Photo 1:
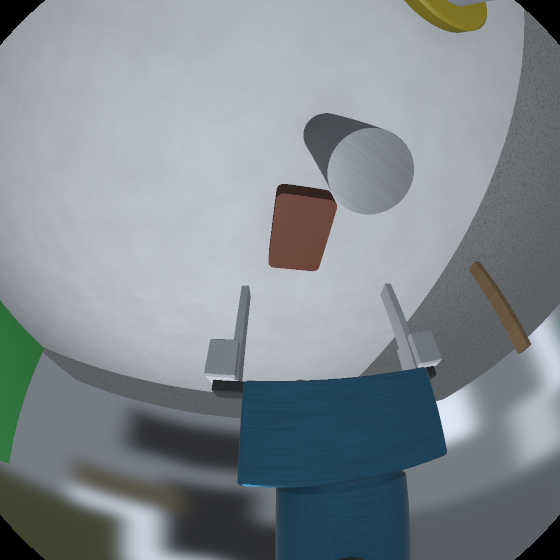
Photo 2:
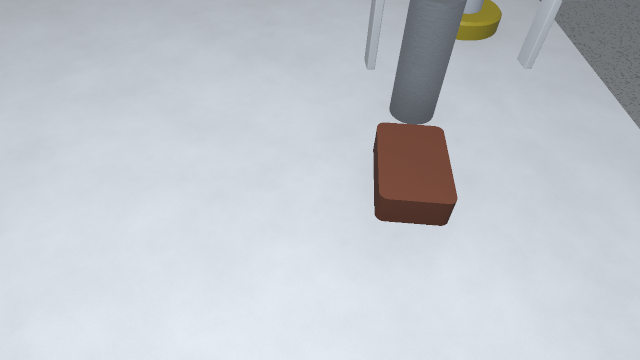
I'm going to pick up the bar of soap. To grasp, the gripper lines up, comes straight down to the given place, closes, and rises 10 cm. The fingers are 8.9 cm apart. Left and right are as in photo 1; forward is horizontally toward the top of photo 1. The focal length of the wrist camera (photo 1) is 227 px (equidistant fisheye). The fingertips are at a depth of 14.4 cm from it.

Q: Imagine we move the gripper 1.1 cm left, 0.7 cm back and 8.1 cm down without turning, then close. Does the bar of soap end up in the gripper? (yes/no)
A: yes

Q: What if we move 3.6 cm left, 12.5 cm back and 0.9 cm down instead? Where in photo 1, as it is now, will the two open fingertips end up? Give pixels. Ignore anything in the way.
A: (229, 361) and (310, 361)

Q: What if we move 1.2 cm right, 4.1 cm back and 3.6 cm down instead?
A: (271, 292) and (368, 291)

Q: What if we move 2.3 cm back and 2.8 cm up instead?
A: (249, 347) and (382, 342)

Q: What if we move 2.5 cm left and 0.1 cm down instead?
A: (212, 289) and (347, 288)
